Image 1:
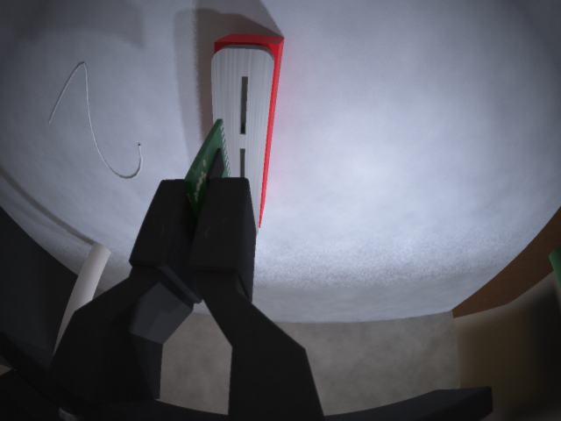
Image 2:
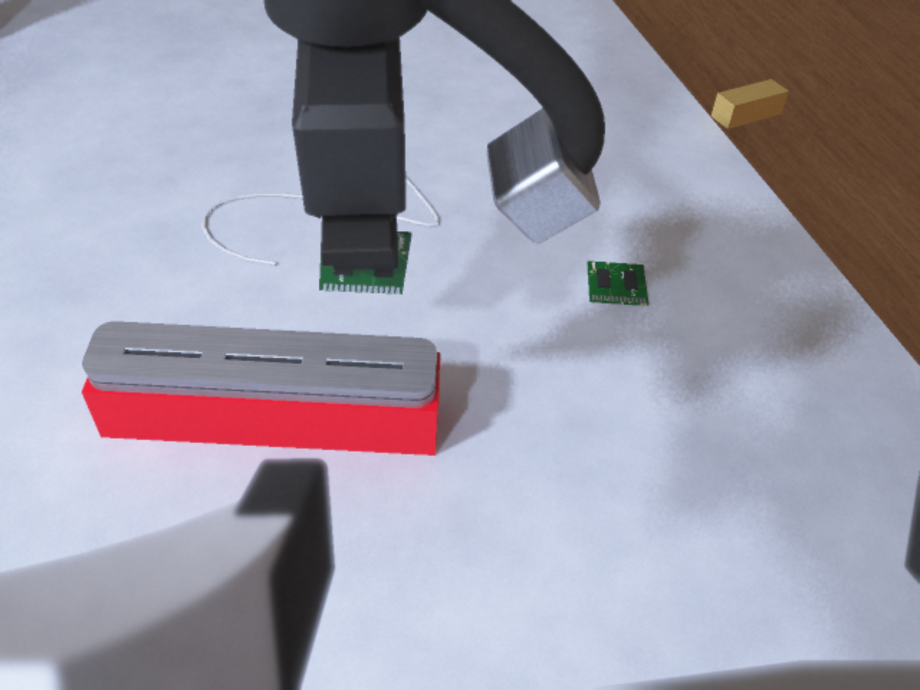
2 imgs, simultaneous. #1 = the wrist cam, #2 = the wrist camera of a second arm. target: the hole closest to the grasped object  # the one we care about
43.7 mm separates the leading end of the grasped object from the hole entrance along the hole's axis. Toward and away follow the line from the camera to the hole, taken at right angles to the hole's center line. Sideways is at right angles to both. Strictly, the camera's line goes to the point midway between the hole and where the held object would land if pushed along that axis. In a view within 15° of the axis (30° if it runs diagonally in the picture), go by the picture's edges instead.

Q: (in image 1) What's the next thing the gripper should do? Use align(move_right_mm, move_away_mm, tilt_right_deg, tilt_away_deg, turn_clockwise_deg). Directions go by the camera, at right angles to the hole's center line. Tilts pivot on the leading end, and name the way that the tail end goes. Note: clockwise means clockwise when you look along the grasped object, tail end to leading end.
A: align(0.2, 1.0, 1, 7, 7)
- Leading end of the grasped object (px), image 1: x=226, y=161
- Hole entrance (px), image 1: x=243, y=107
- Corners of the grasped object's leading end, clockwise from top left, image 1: x=217, y=118, x=222, y=118, x=234, y=196, x=230, y=197
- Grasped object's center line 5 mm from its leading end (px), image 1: x=223, y=170
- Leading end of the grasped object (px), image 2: x=360, y=291
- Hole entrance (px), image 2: x=364, y=364
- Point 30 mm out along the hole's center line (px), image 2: x=360, y=315
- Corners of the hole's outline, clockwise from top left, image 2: x=326, y=359, x=402, y=363, x=402, y=368, x=326, y=364
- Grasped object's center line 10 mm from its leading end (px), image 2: x=362, y=272
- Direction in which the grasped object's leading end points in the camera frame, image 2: [-0.16, 0.60, 0.78]
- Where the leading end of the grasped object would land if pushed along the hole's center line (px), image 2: x=367, y=364
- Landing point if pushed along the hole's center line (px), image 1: x=243, y=105
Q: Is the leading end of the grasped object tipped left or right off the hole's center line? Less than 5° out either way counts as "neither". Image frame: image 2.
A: Left
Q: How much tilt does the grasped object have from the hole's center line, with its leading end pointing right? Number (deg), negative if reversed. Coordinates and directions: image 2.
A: -6.9
